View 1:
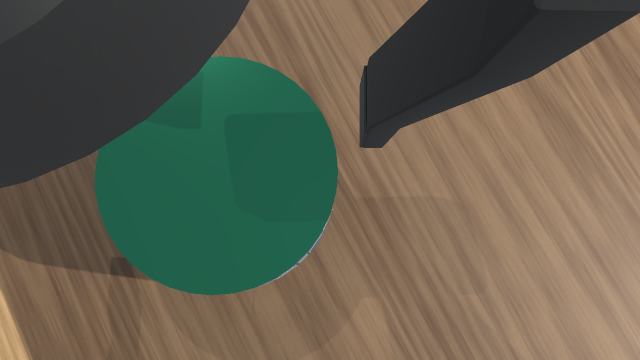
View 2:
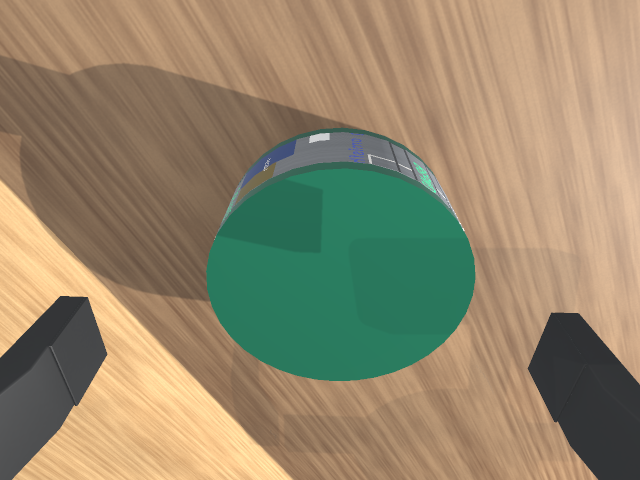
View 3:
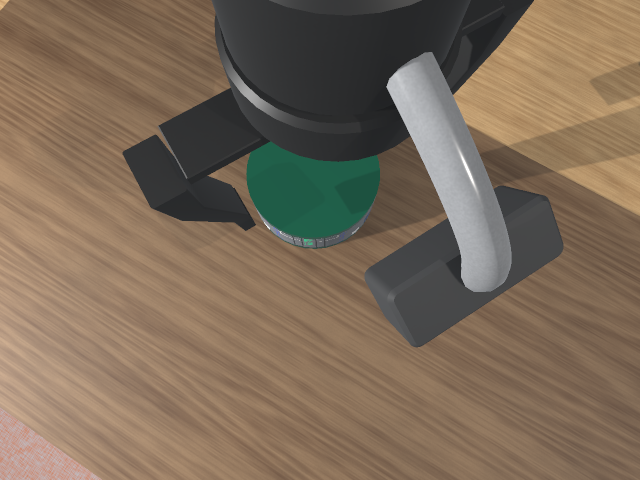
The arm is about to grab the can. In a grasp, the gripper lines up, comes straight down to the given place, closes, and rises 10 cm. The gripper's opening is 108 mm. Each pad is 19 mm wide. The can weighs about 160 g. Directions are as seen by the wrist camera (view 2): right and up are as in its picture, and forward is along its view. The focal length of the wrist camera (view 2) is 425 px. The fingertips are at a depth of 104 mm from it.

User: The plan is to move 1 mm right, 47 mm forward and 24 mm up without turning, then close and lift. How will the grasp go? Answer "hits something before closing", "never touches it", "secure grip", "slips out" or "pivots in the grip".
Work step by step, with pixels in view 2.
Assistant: Open fingertips: (171, 233) and (474, 243)
Their height above the table: 13 mm
Way in: clear.
The fingers overlap it by 22 mm from their tips.
Width at the pads: 84 mm
Once gripped, the pads press on it head-on.
Weight: about 160 g
Center of mass: (338, 261), 6 mm horizontally from the middle of where it's gripped
The pads can hold that.
Answer: secure grip
